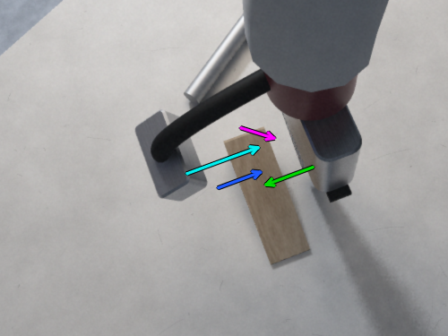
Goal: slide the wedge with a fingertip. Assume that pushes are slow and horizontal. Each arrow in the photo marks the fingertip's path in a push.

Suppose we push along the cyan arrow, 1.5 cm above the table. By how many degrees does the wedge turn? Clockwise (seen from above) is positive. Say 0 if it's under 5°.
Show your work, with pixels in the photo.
The push goes from [187, 173] to [257, 147].
In the photo, it goes mostly right.
The center of mass is at [261, 182].
The push's line passes above the center of mass.
Pushing right, above the center of mass, turns it clockwise.
Answer: 32
